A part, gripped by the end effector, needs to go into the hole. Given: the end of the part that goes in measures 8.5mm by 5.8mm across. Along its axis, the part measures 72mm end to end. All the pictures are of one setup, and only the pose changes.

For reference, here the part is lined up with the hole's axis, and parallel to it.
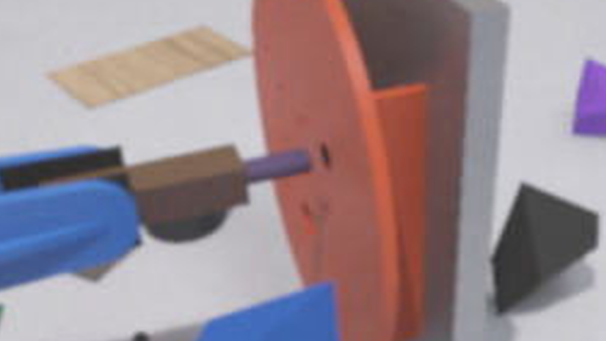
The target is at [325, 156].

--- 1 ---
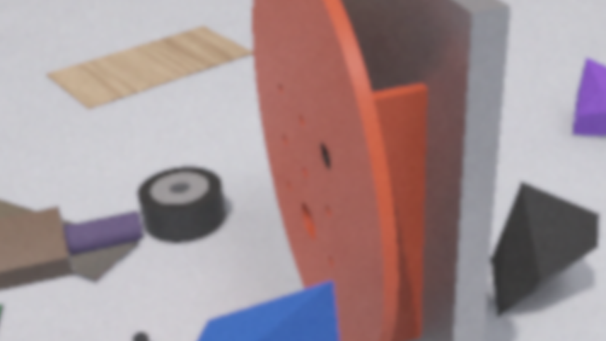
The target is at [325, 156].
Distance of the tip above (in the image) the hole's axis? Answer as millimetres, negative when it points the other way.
-7.9
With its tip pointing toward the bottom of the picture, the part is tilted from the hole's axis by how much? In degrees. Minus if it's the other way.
0
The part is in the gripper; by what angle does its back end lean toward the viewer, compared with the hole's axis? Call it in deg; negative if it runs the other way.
0
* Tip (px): [141, 224]
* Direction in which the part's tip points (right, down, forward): [0.95, -0.21, 0.24]
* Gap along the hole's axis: 53.6 mm
